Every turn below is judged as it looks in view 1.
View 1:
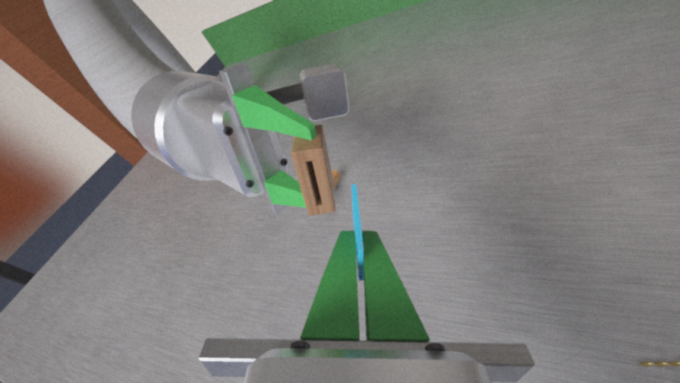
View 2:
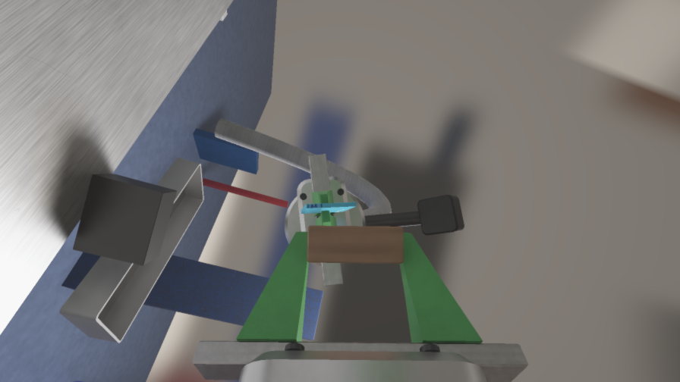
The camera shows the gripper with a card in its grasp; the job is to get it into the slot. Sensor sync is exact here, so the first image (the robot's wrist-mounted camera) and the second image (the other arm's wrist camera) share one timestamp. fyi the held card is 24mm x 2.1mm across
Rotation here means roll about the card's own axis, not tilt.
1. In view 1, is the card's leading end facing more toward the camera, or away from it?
Away
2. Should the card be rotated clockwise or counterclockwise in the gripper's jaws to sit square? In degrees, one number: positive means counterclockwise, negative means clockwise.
-4
